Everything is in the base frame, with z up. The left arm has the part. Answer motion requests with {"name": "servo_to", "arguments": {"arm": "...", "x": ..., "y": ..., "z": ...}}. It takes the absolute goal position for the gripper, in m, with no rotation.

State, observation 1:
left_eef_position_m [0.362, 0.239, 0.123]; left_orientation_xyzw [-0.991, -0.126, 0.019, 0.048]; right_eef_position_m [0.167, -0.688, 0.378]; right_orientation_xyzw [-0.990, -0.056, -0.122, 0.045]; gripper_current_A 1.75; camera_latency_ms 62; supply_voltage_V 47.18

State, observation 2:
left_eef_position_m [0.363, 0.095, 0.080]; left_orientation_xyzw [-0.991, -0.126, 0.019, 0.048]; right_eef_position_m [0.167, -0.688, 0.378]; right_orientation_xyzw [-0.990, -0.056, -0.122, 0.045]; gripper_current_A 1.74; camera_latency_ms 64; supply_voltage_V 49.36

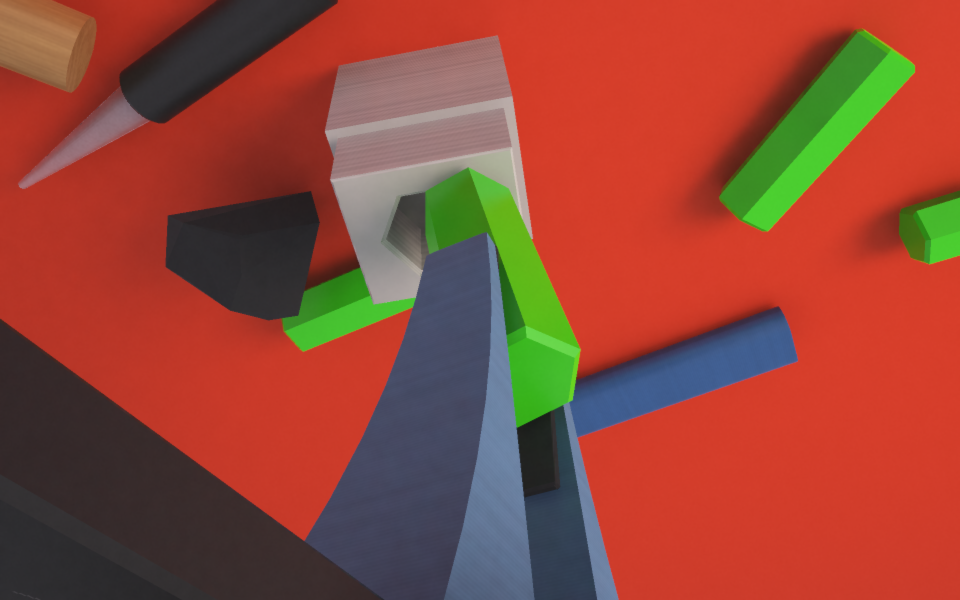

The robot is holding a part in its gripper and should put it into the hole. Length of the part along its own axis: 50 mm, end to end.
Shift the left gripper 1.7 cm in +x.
{"name": "servo_to", "arguments": {"arm": "left", "x": 0.380, "y": 0.095, "z": 0.080}}
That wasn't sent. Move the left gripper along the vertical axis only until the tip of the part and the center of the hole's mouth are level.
{"name": "servo_to", "arguments": {"arm": "left", "x": 0.363, "y": 0.095, "z": 0.079}}
